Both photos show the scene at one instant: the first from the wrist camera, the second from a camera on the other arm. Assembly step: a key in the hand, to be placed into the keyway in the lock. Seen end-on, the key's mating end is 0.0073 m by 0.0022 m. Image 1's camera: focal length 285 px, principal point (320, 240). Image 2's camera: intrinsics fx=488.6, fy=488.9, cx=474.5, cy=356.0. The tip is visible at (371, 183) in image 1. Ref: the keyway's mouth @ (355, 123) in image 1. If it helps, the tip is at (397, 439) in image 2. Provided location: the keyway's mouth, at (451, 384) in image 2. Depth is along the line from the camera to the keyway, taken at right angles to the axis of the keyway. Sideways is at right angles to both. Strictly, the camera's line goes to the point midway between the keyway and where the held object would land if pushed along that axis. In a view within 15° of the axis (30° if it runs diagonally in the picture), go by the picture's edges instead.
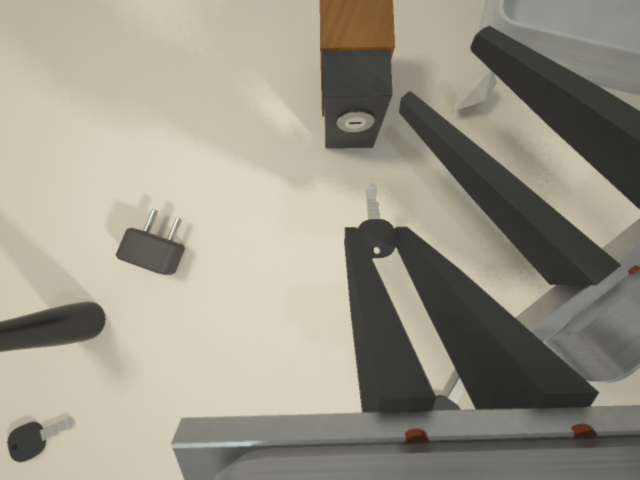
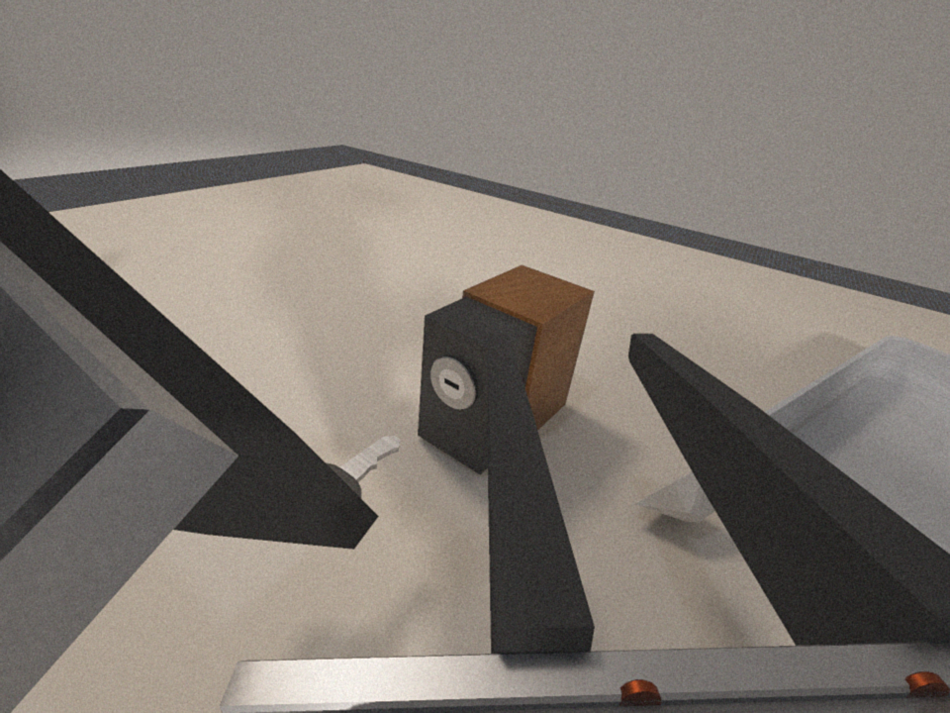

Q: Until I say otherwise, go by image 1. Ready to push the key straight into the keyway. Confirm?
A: No. Tilt the key's back end 2° to the left, pivoting on its tip. Turn it 3° anticlockwise, as seen from its back end. Shift the key 9 mm to the left. Then push it straight in.
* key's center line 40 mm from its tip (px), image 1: (376, 249)
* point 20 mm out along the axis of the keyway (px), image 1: (356, 153)
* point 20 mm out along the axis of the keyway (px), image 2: (418, 405)
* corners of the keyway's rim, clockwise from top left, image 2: (444, 377), (459, 385), (458, 390), (444, 382)
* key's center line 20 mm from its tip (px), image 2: (352, 472)
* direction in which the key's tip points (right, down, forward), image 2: [0.57, -0.38, 0.73]
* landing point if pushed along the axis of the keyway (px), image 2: (468, 390)
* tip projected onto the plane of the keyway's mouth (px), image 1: (369, 121)
